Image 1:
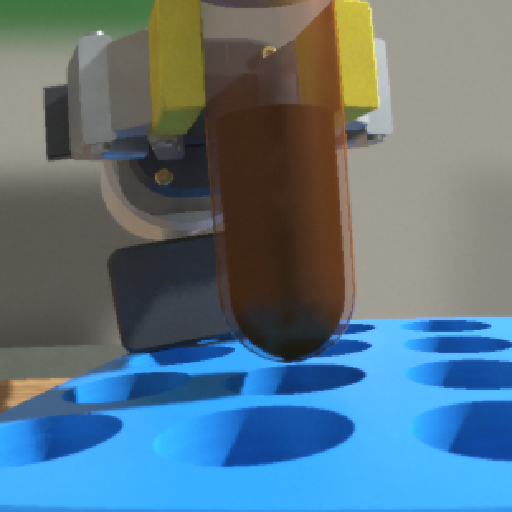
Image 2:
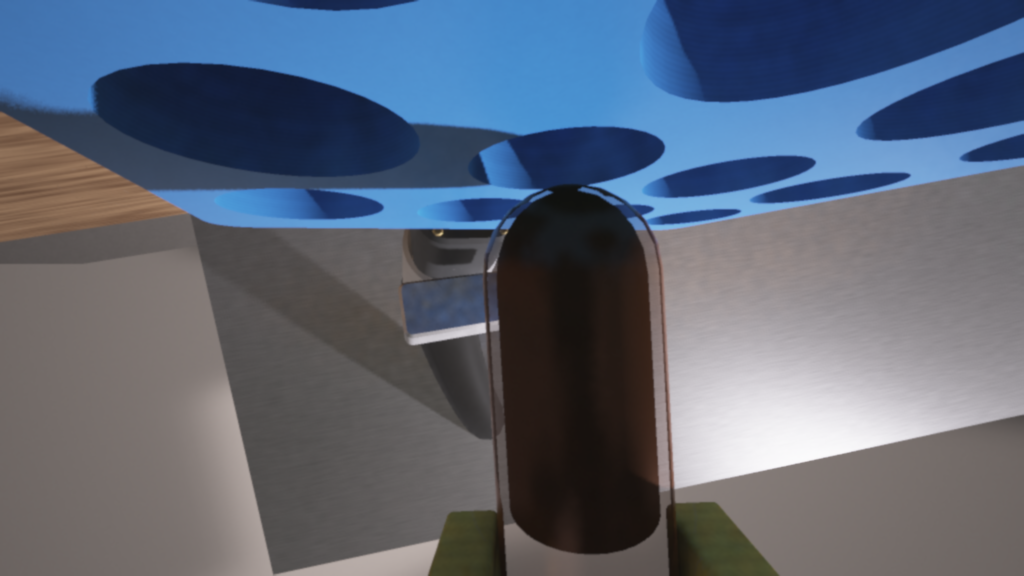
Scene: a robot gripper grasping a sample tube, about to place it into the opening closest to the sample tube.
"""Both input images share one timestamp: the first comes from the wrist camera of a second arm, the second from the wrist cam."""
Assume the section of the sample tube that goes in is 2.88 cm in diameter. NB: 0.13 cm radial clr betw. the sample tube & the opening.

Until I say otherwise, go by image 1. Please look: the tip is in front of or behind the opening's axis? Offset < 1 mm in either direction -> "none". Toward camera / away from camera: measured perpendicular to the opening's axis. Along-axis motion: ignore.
none
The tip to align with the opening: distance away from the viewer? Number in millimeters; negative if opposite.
-0.2
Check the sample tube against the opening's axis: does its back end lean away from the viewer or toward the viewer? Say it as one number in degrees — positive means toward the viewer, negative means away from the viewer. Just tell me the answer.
0
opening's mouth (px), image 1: x=293, y=377
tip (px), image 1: x=292, y=360
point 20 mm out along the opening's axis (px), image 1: x=286, y=285
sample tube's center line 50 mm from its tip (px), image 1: x=275, y=128
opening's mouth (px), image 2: x=562, y=165
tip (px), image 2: x=564, y=188
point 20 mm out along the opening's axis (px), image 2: x=569, y=286
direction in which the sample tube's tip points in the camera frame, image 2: [-0.06, -1.00, -0.02]
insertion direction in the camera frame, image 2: [-0.06, -1.00, -0.02]
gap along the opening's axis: 3.8 mm
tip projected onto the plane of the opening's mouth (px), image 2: x=563, y=165
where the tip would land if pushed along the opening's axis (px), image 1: x=293, y=377
